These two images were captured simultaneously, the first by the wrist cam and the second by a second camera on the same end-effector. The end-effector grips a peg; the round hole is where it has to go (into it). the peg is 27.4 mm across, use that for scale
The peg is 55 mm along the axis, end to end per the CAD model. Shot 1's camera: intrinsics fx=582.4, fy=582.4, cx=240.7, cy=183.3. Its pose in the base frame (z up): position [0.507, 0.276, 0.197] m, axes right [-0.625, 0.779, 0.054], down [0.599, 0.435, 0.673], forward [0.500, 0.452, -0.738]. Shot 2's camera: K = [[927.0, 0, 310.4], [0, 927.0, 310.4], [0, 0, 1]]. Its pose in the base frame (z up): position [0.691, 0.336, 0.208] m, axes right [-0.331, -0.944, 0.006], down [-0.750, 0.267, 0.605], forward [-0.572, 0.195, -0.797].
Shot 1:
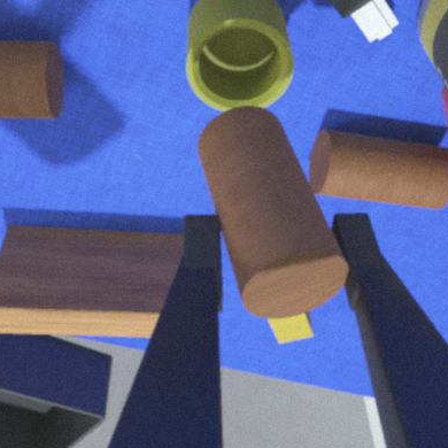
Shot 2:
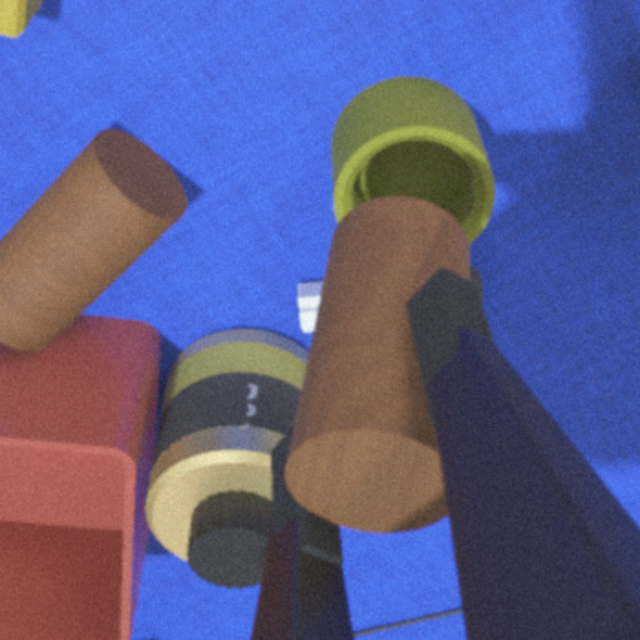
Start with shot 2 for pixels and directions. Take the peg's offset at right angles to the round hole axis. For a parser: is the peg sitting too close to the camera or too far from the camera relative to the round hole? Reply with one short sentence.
It is too close to the camera.
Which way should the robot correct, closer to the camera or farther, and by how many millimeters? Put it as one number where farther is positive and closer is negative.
+7 mm
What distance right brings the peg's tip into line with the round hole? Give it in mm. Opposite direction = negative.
+5
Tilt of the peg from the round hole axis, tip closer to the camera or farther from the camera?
Closer
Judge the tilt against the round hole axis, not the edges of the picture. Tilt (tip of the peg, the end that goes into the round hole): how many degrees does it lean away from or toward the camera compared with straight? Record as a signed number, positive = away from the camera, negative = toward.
-6°
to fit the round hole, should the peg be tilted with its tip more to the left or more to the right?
left
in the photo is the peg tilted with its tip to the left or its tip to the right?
right
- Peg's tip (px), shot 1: (240, 141)
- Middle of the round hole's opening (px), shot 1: (240, 69)
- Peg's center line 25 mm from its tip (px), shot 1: (262, 199)
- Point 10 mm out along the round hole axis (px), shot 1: (242, 85)
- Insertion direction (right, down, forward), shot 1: [-0.05, -0.67, 0.74]
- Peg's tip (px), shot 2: (399, 252)
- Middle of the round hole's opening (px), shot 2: (414, 200)
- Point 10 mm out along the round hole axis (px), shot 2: (418, 223)
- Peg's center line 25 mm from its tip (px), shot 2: (388, 344)
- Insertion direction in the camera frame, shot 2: [-0.01, -0.60, 0.80]
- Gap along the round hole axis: 29 mm
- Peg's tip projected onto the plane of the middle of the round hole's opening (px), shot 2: (388, 179)
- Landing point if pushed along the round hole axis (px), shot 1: (236, 89)
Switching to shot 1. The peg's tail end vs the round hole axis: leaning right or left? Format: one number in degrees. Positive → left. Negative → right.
-11
